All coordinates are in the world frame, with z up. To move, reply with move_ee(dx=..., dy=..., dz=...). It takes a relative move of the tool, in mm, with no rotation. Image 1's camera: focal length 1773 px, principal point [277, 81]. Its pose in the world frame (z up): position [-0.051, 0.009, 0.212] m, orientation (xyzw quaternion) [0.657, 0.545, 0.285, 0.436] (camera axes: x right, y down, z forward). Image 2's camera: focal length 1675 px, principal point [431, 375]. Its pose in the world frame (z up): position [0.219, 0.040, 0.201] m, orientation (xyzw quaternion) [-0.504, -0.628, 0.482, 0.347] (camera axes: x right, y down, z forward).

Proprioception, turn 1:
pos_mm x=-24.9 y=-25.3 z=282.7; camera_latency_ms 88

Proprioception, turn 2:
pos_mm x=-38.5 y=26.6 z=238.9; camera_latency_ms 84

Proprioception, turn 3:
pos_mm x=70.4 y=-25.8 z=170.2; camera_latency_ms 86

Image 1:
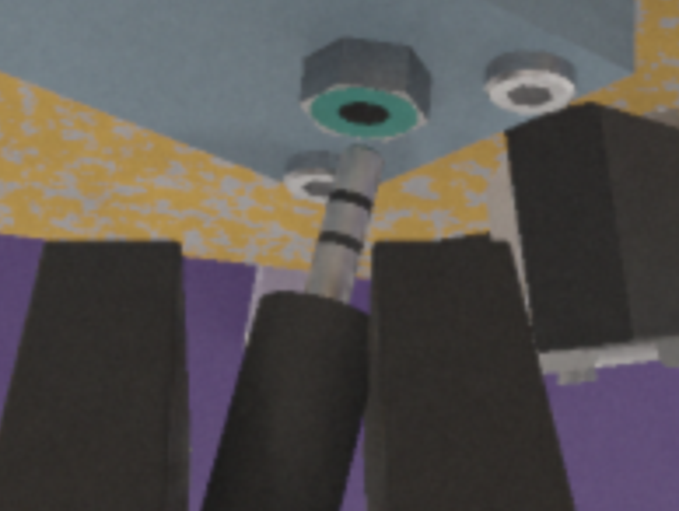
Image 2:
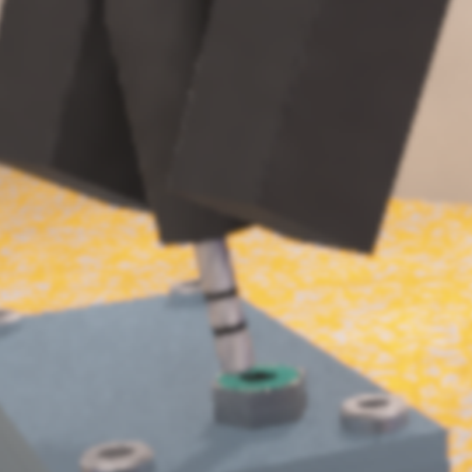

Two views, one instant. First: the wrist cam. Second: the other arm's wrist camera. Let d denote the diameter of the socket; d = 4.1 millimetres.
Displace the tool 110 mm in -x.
move_ee(dx=-110.0, dy=0.0, dz=0.0)
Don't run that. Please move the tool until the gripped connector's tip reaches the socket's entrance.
move_ee(dx=-3.5, dy=0.6, dz=-1.6)
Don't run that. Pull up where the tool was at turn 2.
x=-38.5 y=26.6 z=238.9
